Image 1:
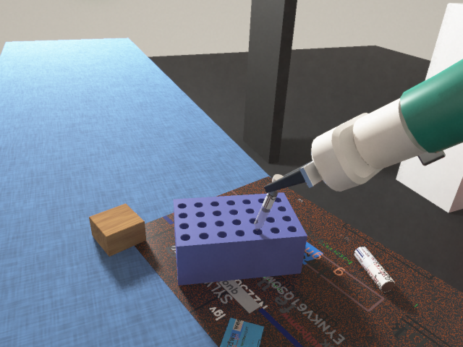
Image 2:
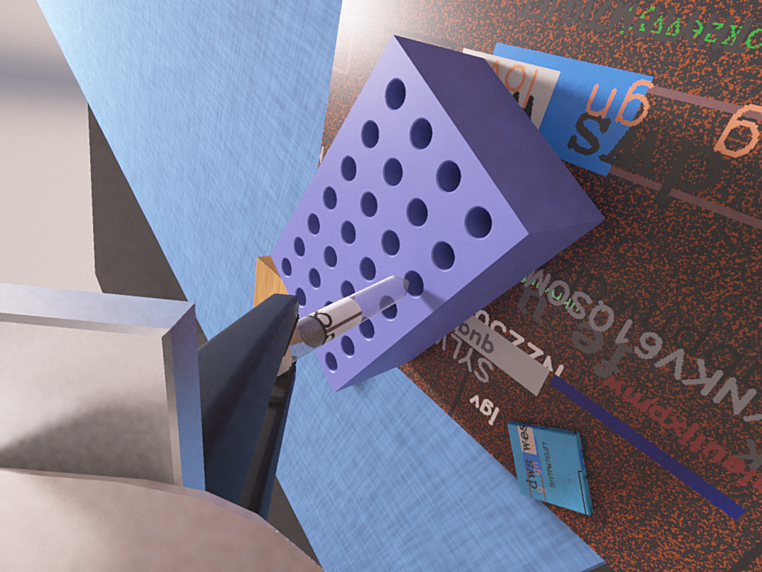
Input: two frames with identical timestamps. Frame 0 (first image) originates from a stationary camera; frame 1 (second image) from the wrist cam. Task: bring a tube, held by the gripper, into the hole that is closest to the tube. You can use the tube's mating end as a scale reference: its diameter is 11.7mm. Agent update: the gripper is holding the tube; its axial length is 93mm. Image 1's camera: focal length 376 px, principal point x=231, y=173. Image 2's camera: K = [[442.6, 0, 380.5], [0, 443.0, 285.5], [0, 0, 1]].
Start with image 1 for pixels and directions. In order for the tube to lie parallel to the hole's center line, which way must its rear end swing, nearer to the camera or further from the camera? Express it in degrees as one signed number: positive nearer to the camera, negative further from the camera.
-9.1
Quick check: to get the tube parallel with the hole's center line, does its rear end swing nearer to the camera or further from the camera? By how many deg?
Further, 9.1 deg
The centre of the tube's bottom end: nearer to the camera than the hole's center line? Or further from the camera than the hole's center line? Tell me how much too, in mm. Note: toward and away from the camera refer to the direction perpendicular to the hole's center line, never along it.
Further, 1.8 mm
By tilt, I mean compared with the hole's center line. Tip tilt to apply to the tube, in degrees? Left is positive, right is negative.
-13.5°
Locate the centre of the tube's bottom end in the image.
x=256, y=229
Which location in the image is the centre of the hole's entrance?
x=257, y=231
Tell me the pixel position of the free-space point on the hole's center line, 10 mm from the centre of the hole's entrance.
x=258, y=225
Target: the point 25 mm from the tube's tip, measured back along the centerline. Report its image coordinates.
x=262, y=217
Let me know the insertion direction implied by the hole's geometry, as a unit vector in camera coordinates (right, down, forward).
[-0.04, 0.87, 0.49]
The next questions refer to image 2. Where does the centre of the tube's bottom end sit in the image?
x=406, y=282
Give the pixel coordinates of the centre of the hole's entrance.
x=413, y=284
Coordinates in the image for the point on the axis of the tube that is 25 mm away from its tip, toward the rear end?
x=378, y=297
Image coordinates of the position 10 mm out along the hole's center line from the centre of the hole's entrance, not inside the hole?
x=398, y=288
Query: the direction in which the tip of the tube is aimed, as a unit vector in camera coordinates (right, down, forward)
[0.53, -0.26, 0.81]
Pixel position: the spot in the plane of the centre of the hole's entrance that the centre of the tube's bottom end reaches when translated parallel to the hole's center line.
x=408, y=281
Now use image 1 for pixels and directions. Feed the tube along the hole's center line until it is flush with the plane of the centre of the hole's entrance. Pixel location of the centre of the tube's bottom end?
x=256, y=230
